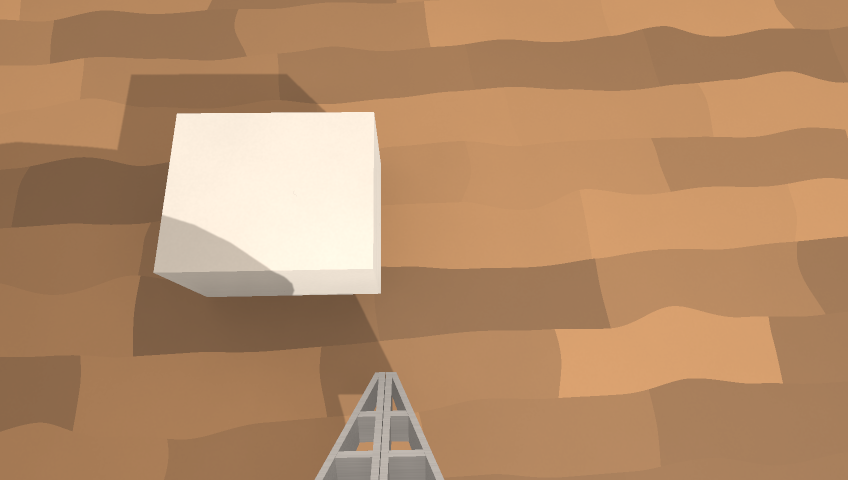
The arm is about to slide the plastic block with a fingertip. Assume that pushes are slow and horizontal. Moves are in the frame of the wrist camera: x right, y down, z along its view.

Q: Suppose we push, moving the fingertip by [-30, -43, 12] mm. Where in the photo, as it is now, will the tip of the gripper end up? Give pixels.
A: [289, 229]

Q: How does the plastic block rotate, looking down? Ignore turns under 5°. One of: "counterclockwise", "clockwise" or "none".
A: none
